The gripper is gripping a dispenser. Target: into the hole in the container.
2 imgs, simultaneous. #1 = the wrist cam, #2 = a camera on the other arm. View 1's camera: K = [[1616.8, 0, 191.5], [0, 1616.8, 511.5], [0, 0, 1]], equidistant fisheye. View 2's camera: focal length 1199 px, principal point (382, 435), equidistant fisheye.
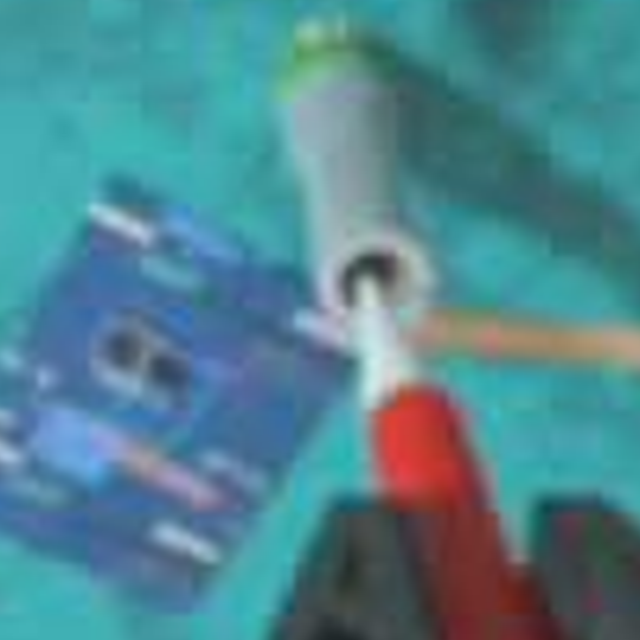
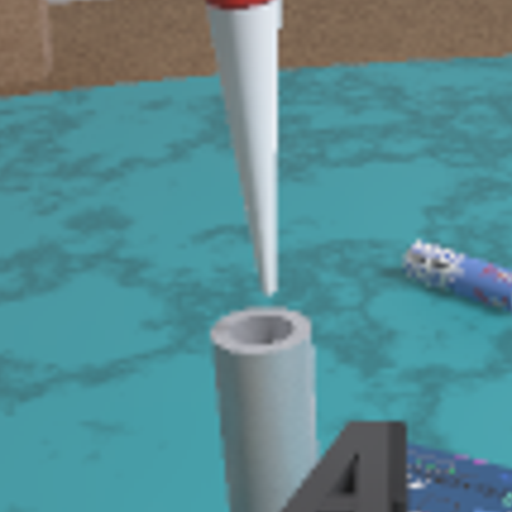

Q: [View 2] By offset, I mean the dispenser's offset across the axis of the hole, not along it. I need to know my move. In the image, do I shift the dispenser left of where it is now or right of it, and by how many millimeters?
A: Left of it, 1.4 mm

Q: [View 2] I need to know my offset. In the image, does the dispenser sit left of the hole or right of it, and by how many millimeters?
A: Right of it, 1.4 mm

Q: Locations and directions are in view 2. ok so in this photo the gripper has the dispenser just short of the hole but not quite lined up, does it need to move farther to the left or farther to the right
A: farther to the left

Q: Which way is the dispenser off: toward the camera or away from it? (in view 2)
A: Toward the camera, 3.2 mm.

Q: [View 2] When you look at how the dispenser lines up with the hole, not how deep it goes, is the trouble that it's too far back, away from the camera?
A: No

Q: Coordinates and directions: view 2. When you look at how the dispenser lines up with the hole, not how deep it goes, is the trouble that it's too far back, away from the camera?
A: No

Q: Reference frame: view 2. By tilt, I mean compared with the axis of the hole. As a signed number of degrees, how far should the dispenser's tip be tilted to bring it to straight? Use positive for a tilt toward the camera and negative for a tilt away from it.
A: +5°

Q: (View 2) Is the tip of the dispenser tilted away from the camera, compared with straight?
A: Yes

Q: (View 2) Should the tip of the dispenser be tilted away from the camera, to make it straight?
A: No
